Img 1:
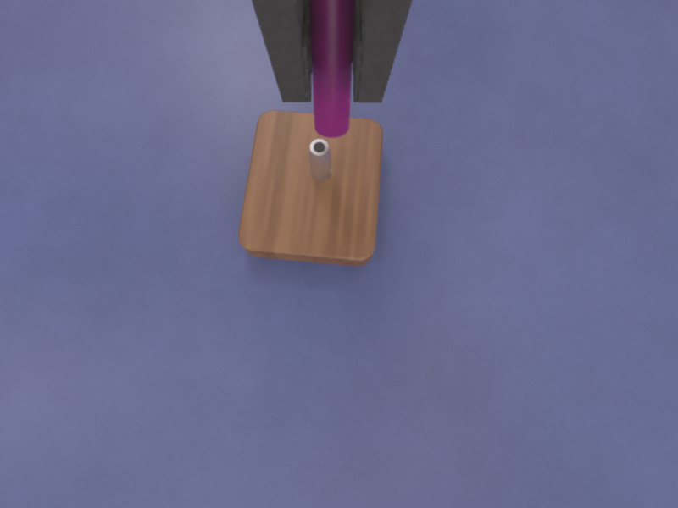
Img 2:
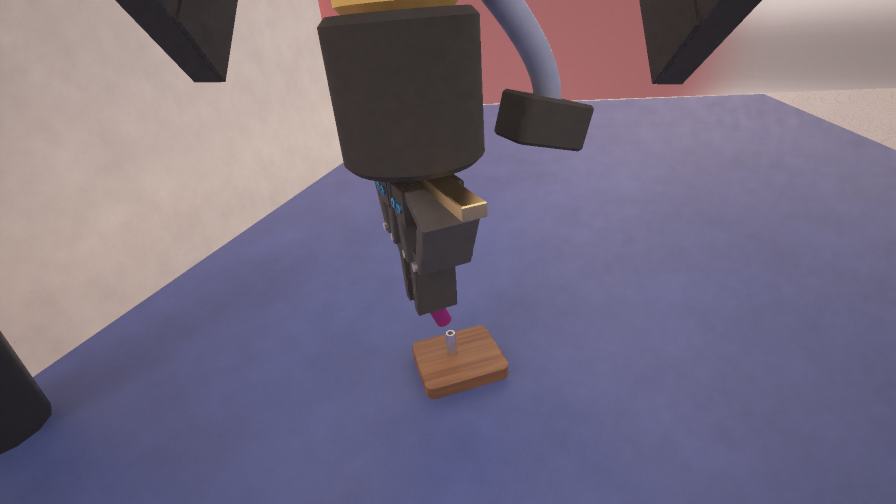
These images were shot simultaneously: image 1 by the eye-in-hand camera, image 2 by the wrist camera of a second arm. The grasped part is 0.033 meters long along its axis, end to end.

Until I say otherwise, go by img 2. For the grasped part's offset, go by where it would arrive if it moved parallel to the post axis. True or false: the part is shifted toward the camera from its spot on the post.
False
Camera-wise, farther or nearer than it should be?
Farther
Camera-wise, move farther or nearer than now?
Nearer
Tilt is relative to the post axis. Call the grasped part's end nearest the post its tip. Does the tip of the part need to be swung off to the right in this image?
No.
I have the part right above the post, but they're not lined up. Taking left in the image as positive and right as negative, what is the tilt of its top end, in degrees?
19°
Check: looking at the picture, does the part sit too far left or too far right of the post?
Too far left
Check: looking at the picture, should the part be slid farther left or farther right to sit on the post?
Farther right
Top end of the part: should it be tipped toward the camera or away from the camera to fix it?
away
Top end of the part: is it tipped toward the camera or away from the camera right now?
toward
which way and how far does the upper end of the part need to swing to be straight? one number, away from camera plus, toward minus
+7°
